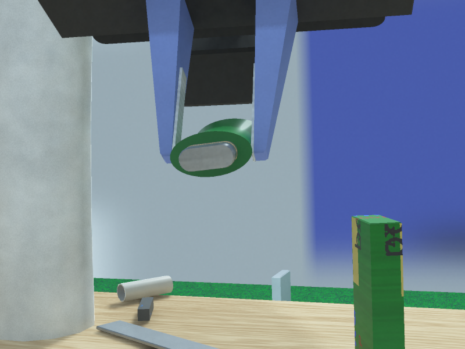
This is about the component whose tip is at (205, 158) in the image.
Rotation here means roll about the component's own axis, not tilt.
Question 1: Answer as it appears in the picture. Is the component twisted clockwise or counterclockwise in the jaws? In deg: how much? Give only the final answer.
Counterclockwise, 5°
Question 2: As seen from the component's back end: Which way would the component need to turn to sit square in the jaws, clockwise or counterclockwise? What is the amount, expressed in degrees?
Counterclockwise, 5°
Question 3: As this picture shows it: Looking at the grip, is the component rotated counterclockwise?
Yes
